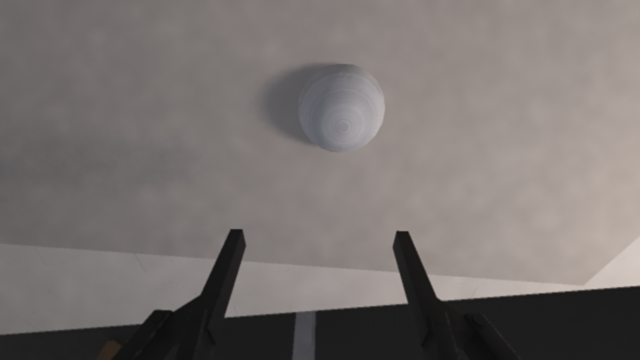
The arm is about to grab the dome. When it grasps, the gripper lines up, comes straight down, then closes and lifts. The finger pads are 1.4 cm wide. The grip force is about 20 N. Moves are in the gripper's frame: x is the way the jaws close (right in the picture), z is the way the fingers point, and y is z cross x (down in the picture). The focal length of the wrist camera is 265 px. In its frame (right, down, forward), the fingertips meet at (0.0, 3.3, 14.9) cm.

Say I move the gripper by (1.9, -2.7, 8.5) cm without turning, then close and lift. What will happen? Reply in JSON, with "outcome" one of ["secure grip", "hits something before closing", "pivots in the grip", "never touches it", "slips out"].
{"outcome": "secure grip"}

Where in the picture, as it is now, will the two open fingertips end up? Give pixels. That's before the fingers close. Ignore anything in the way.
(291, 129) and (400, 130)

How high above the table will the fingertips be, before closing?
0.7 cm

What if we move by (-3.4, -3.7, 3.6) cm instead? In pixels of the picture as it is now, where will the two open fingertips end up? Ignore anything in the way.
(192, 147) and (334, 149)

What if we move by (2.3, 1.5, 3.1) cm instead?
(291, 219) and (413, 220)
